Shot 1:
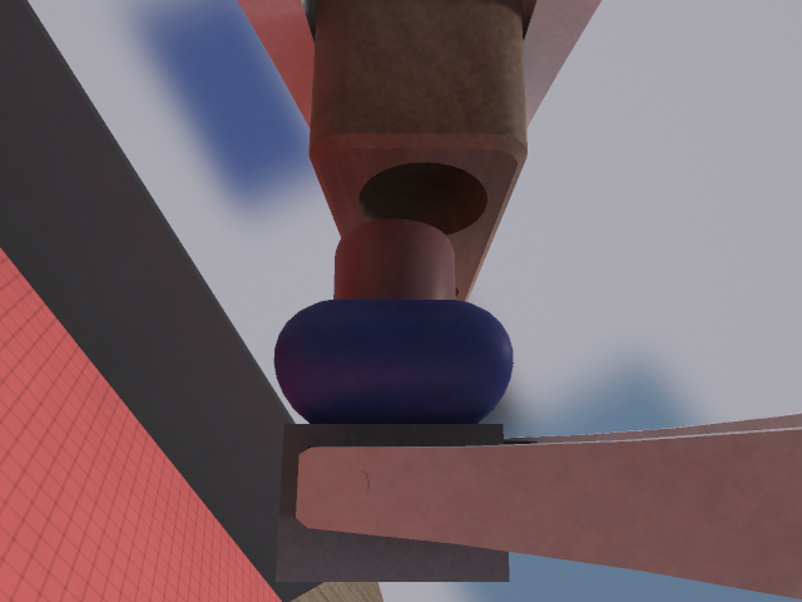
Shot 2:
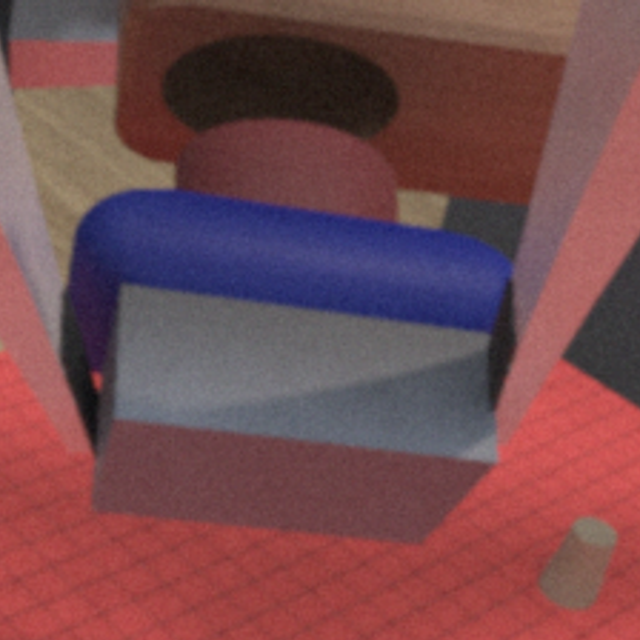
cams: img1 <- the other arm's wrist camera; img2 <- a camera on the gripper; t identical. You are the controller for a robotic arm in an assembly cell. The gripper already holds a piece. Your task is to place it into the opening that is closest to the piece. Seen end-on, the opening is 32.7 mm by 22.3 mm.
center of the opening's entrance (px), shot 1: (422,206)
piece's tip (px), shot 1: (394,251)
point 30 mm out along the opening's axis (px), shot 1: (421,378)
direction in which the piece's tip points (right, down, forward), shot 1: [0.00, -0.97, 0.24]
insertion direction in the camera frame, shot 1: [0.01, -0.97, 0.23]
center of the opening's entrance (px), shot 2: (281,98)
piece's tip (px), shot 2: (286,172)
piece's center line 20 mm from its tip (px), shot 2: (285,299)
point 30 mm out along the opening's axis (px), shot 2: (282,293)
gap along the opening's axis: 7.7 mm
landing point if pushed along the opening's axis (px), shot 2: (286,124)
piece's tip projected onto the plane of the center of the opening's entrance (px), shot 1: (395,210)

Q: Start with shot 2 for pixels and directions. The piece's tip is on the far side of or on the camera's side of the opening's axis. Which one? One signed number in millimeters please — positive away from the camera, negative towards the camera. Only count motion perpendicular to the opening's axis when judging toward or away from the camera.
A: 5.1

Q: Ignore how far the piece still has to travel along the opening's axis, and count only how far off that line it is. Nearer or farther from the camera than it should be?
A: farther

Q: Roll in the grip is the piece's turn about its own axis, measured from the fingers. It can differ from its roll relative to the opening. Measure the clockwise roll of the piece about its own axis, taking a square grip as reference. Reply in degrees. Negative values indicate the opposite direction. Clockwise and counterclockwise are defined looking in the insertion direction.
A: 15

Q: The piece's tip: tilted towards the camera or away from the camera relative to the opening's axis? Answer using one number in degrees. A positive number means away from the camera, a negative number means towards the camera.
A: 1

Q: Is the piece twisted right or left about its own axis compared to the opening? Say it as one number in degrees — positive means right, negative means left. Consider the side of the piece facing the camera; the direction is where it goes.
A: 2

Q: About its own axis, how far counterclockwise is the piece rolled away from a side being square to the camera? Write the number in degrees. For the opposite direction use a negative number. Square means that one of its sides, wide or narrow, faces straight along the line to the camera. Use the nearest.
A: -14
